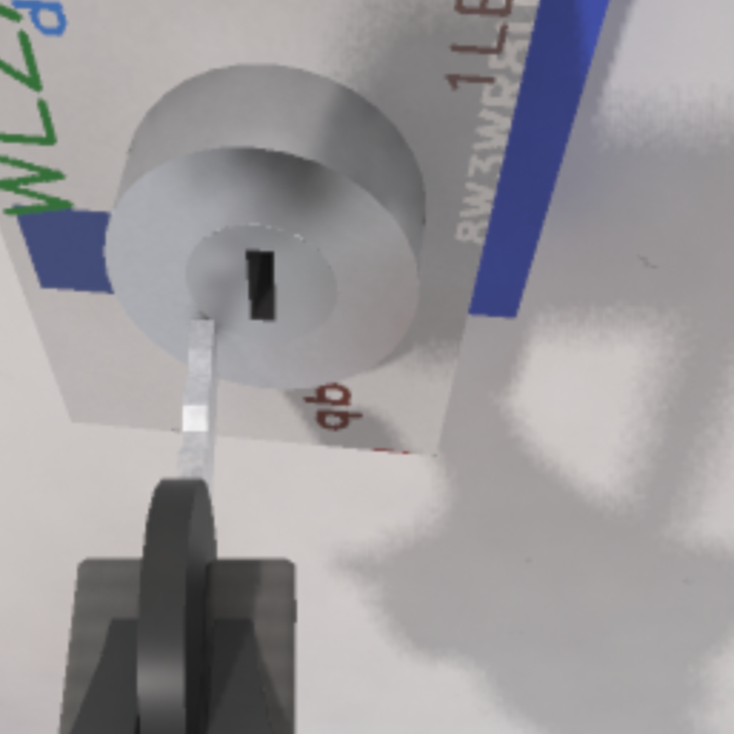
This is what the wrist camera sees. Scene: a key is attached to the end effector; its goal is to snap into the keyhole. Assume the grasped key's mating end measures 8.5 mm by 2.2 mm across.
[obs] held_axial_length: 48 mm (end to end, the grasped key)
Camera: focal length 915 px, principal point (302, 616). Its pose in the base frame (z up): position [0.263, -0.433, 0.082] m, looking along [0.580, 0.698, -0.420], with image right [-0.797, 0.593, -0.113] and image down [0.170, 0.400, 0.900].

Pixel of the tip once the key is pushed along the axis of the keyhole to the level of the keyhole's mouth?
(205, 327)
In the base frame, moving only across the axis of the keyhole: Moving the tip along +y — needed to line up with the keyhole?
no
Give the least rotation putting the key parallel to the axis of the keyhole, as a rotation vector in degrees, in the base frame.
[4, 5, 0]
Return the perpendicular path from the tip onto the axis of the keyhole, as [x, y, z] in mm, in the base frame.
[-8.5, -1.3, 0.0]
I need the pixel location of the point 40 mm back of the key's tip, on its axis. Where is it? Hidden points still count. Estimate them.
(182, 706)
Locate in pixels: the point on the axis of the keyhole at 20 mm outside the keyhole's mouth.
(230, 462)
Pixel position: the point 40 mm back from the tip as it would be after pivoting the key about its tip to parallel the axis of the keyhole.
(127, 703)
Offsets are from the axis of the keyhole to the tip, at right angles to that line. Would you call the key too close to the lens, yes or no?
No
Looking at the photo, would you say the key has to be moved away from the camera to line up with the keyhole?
No
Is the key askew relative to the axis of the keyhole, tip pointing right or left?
left
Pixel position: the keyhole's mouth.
(261, 286)
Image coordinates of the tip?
(204, 329)
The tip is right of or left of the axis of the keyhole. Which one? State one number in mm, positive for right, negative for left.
-5
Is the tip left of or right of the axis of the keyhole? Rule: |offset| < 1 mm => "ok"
left
